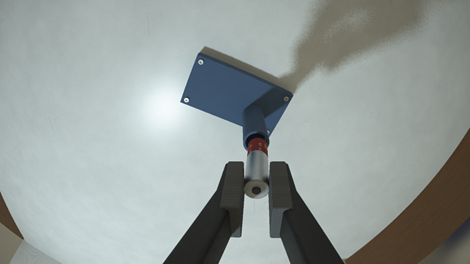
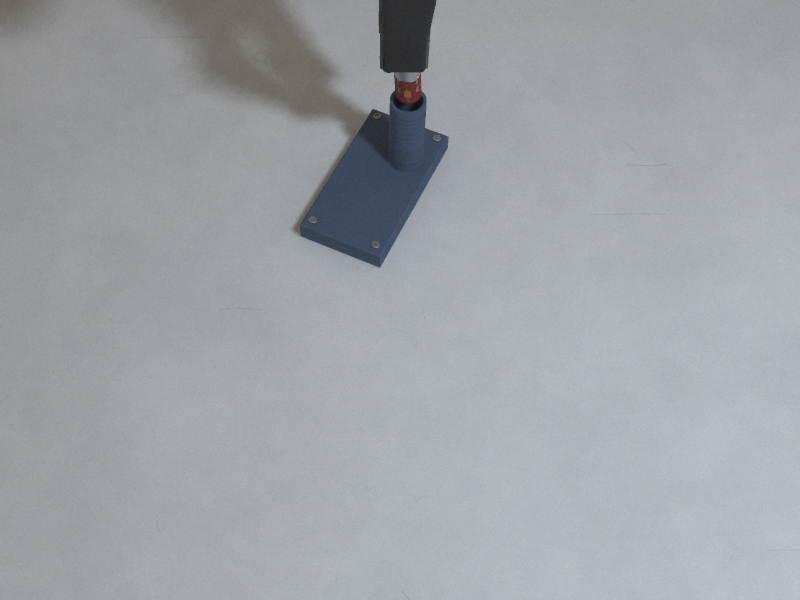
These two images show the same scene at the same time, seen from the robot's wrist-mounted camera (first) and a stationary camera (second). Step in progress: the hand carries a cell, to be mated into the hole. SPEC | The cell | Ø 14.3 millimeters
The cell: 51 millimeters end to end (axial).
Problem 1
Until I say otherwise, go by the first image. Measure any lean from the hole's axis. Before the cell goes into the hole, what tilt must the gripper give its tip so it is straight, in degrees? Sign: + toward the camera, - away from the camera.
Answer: +5°

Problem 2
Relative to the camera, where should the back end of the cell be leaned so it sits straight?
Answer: Away from the camera

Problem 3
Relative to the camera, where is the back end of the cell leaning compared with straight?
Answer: Toward the camera

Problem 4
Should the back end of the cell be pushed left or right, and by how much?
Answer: Right, 4°
